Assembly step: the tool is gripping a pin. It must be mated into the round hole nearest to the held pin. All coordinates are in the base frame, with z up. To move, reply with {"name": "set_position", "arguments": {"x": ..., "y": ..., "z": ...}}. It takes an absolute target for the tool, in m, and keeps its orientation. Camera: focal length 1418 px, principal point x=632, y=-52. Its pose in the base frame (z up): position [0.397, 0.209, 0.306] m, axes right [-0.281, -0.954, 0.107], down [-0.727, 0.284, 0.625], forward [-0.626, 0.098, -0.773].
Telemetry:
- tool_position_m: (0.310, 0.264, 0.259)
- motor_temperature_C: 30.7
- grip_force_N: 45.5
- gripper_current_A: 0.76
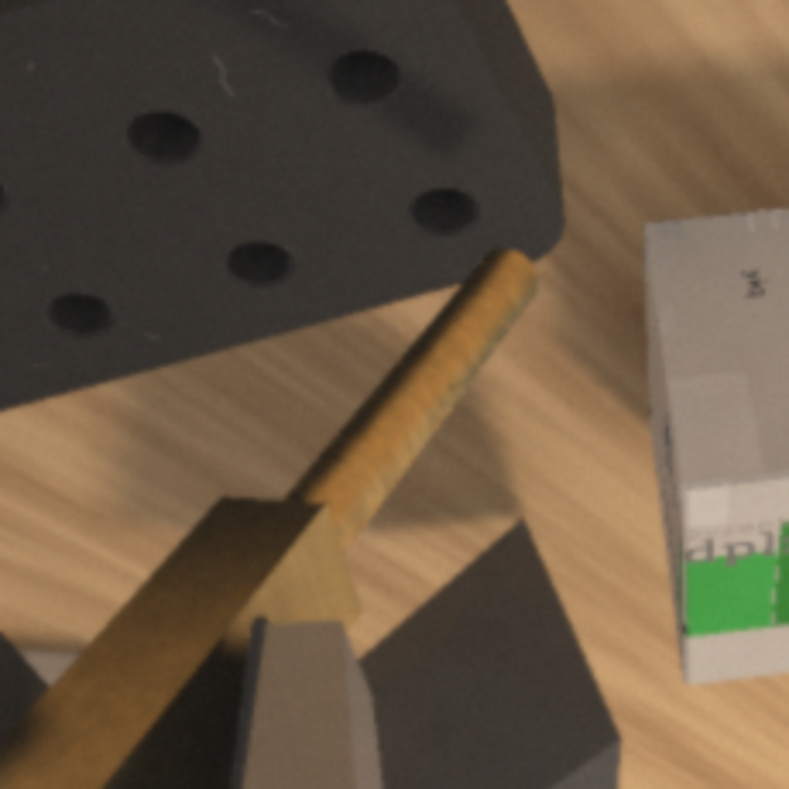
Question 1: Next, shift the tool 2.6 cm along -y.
{"name": "set_position", "arguments": {"x": 0.310, "y": 0.238, "z": 0.259}}
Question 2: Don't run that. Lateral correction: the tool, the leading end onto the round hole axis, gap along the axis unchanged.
{"name": "set_position", "arguments": {"x": 0.309, "y": 0.271, "z": 0.259}}
